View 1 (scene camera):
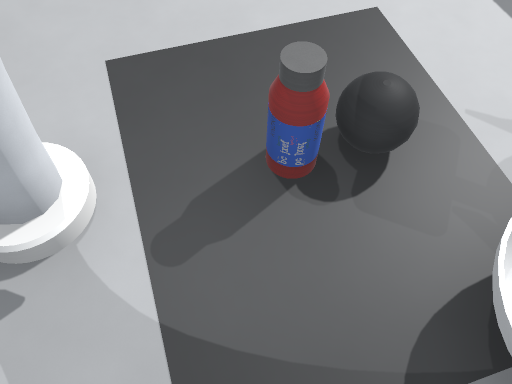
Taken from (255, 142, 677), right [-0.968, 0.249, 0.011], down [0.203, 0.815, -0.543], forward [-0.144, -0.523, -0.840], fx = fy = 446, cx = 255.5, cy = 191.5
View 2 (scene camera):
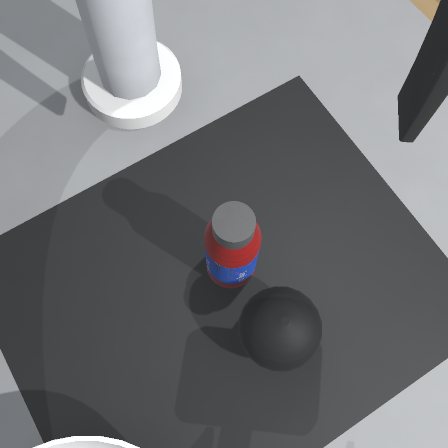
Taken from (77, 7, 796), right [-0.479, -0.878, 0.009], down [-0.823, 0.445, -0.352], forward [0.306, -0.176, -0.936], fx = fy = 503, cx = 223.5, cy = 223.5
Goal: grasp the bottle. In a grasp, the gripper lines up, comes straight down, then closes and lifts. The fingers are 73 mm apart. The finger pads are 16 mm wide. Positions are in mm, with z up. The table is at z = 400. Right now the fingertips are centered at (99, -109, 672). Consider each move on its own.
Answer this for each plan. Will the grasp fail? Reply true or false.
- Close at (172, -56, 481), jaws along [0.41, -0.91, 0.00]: false
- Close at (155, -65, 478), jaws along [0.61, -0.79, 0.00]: true
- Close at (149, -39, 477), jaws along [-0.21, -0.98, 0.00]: true
